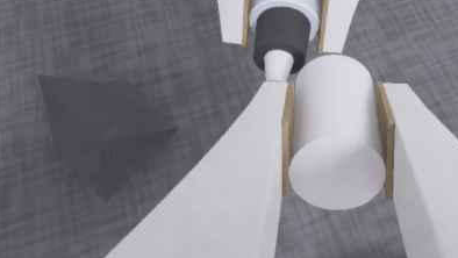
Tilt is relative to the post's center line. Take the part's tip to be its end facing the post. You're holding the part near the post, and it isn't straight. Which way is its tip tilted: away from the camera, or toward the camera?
away

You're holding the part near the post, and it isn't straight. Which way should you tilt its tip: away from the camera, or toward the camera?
toward

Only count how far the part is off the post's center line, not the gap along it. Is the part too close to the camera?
Yes.

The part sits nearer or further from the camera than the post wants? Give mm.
Nearer, 6.3 mm.

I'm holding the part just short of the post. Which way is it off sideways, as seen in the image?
Right.

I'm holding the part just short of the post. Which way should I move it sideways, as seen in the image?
Left.

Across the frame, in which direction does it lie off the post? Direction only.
right
